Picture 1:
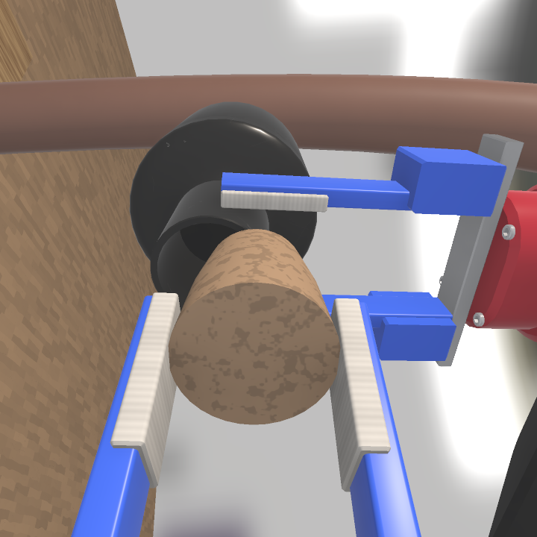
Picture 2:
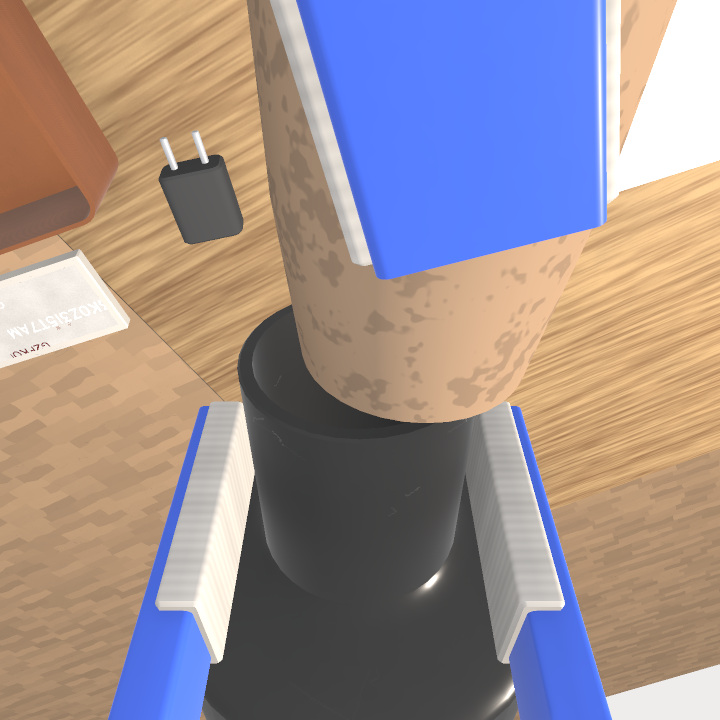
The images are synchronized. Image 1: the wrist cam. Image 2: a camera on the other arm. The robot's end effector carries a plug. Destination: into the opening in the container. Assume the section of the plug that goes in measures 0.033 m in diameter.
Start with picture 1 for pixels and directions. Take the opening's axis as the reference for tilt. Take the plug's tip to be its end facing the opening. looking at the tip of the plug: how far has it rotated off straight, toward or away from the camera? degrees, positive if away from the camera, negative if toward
+2°
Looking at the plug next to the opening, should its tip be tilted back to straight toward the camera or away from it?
Its tip should be tilted back toward the camera.
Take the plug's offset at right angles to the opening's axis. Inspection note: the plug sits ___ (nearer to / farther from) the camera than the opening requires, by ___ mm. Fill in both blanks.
Nearer to, 7.9 mm
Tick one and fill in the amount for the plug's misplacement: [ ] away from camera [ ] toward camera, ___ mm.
Toward camera, 7.9 mm
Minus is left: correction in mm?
-13.6 mm
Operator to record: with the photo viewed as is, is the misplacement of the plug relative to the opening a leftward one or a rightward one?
Rightward
